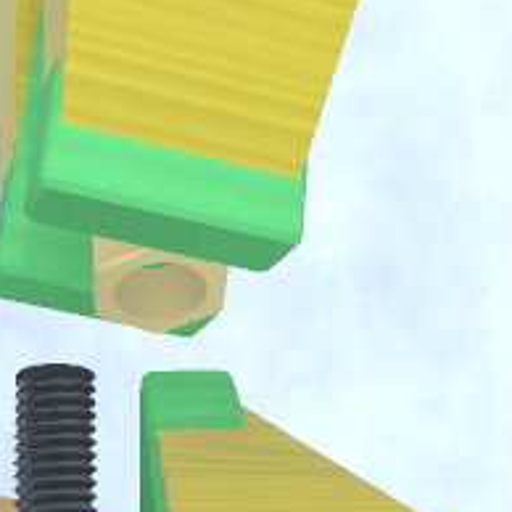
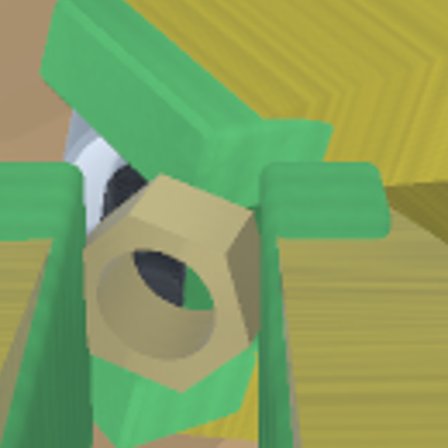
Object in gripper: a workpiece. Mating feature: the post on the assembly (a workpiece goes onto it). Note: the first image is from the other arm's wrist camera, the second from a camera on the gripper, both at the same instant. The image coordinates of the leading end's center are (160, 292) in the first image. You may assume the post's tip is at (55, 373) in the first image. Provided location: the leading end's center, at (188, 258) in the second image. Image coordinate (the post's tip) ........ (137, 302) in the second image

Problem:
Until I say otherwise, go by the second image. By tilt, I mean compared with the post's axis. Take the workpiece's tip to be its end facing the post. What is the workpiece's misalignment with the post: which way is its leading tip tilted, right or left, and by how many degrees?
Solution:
Right, 19 degrees
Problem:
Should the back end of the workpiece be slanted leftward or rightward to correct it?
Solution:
It should be slanted rightward.
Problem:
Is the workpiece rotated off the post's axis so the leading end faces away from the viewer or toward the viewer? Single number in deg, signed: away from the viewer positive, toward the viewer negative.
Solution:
+2
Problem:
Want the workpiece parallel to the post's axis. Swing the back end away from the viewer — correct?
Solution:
Yes
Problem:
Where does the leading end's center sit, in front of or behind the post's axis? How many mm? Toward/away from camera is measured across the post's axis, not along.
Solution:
7.3 mm in front
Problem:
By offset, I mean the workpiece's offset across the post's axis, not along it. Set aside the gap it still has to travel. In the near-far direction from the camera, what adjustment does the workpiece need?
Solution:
Move it farther from the camera.
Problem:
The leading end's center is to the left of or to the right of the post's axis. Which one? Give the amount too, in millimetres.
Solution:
2.8 mm right
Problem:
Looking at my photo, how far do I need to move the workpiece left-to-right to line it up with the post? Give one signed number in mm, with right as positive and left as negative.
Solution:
-2.8 mm
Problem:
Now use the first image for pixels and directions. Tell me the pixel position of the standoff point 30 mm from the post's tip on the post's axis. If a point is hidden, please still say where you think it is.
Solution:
(56, 14)
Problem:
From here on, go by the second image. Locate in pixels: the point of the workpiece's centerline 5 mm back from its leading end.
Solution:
(156, 304)
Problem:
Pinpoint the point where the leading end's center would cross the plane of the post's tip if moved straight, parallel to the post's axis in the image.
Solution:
(190, 205)
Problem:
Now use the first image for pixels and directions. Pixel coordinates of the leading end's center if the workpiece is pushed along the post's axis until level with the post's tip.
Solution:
(162, 367)
